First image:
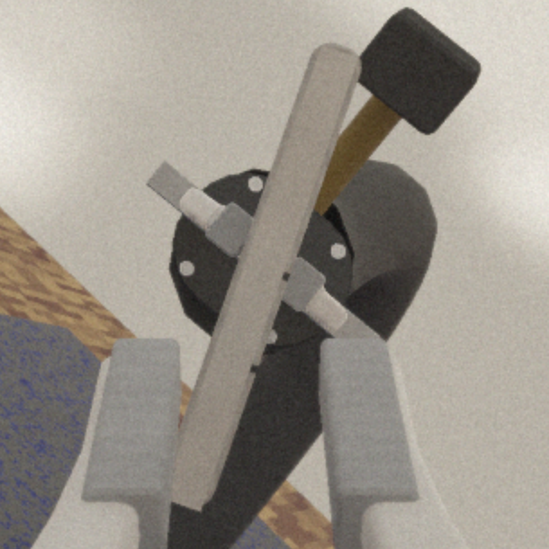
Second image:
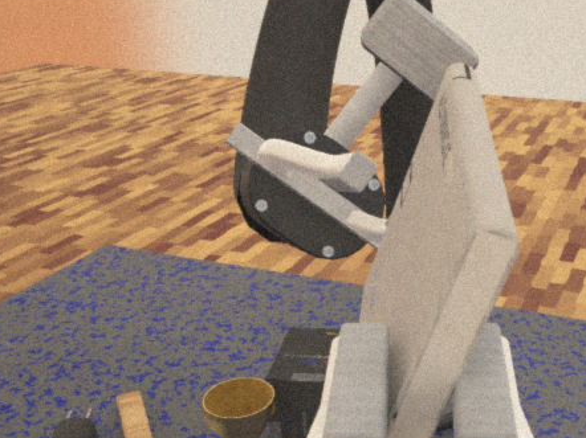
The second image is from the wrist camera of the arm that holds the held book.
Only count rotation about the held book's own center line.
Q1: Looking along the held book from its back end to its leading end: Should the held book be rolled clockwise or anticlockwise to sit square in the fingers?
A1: Anticlockwise
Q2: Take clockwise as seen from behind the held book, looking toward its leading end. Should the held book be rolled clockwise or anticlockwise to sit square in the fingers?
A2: Anticlockwise
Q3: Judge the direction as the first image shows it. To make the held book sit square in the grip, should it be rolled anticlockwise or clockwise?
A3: Clockwise
